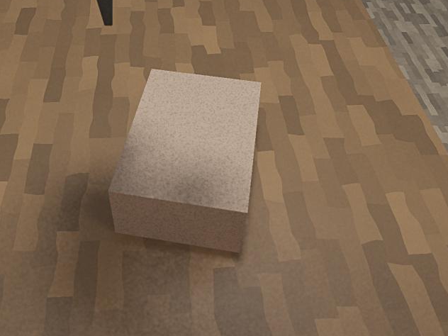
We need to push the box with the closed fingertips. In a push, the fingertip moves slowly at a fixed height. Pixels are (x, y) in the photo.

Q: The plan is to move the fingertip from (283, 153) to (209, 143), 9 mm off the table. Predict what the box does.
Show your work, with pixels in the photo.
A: In the photo, it goes mostly left.
The center of mass is at (191, 153). Projected to the push's height, it's at (191, 168).
The push's line passes above the center of mass.
Pushing left, above the center of mass, turns it counterclockwise.
Answer: It slides, and turns counterclockwise by about 25° (seen from above).
